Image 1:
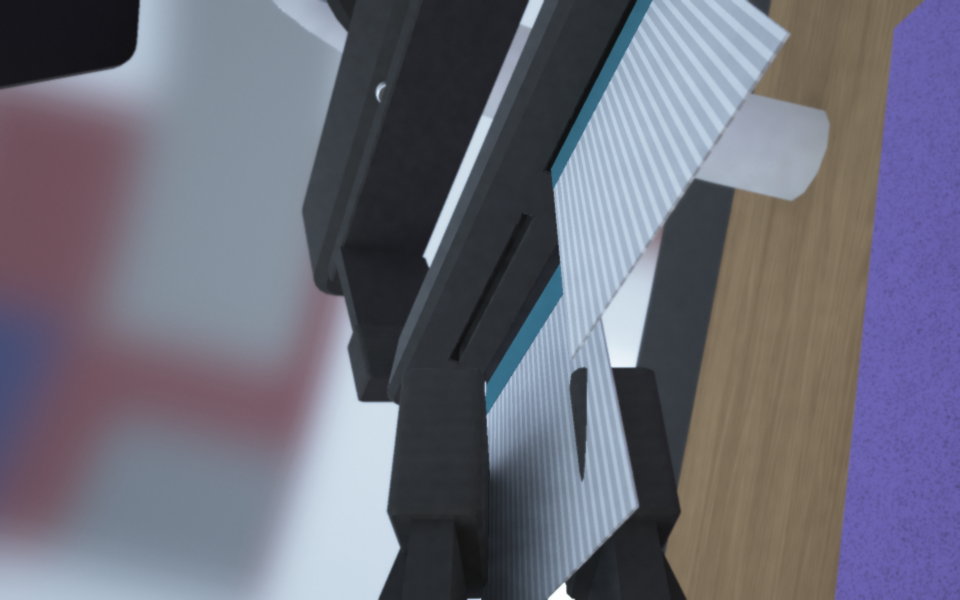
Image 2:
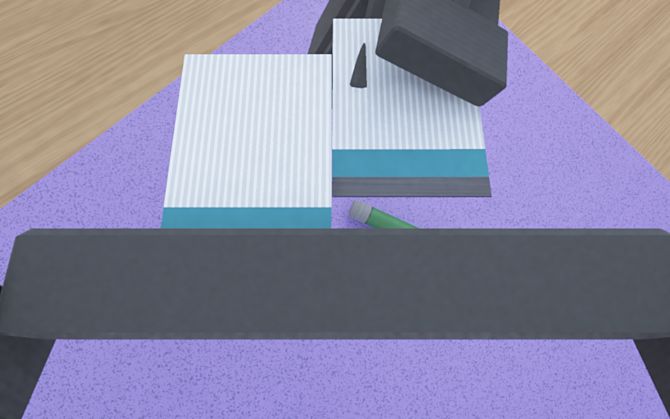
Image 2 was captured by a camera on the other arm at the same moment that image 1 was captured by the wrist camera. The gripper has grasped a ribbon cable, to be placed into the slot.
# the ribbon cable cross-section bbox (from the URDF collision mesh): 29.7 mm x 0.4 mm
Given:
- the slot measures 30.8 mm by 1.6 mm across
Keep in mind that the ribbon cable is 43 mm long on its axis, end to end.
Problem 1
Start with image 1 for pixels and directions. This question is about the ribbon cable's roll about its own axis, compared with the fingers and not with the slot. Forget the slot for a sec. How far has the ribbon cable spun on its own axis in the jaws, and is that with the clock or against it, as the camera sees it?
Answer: 25 degrees with the clock

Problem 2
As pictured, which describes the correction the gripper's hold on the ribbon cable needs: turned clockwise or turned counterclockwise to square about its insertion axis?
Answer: It needs to be turned counterclockwise.

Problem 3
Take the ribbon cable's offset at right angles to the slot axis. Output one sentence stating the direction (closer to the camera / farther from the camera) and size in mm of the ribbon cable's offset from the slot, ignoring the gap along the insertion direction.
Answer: The ribbon cable is 7 mm closer to the camera.

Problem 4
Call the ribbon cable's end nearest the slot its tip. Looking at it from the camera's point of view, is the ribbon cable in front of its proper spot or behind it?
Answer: front

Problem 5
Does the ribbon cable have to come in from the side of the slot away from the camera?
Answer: No

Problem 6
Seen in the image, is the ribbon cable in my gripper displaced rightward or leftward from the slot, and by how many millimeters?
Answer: Rightward, 6 mm

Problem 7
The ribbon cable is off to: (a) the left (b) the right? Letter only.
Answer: b
